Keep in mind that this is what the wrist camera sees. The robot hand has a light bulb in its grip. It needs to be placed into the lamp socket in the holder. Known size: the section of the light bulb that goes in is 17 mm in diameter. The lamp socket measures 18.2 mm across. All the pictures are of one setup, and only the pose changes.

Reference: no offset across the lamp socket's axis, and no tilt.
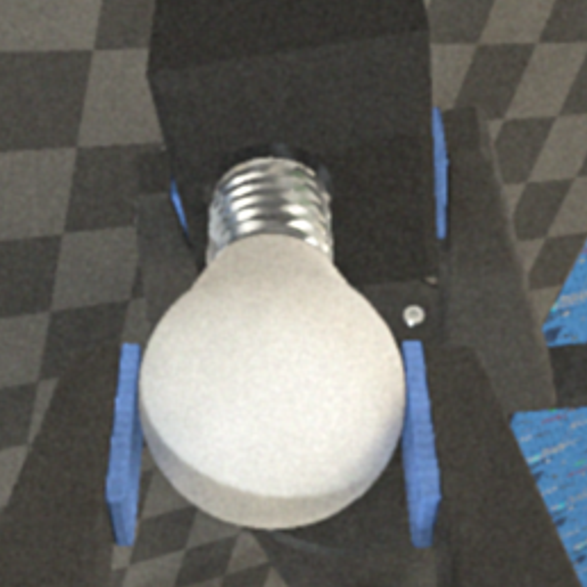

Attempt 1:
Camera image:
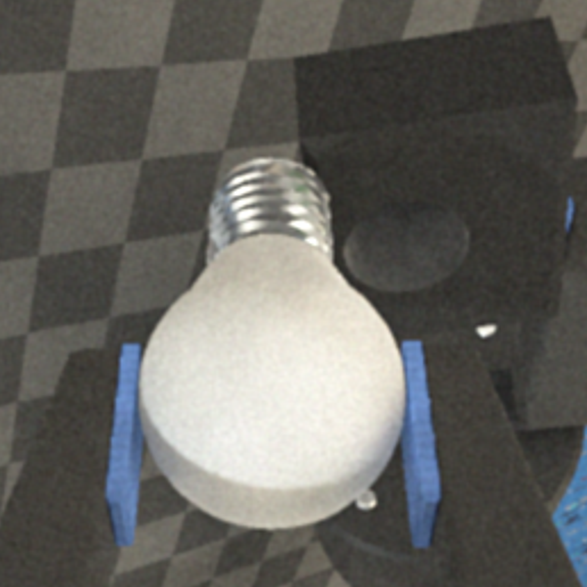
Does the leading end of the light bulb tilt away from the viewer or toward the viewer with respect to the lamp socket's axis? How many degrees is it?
away, 2°
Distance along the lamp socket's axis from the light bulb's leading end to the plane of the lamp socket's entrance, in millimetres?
0 mm

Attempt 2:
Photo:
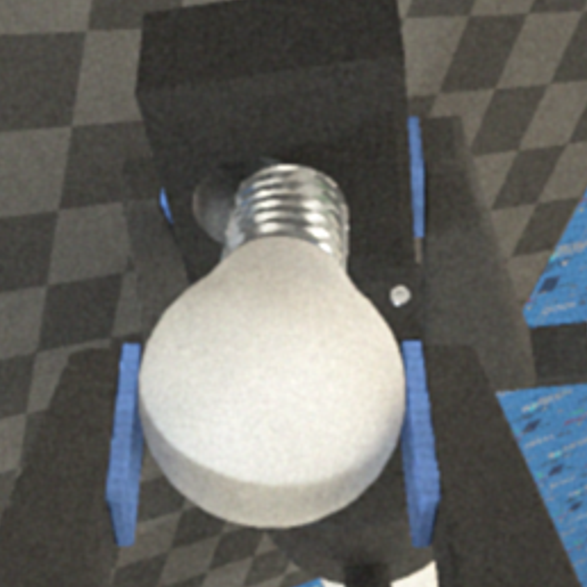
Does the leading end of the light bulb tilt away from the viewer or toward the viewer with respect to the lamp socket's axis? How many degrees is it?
away, 6°
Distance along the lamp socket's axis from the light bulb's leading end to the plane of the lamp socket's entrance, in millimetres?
6 mm
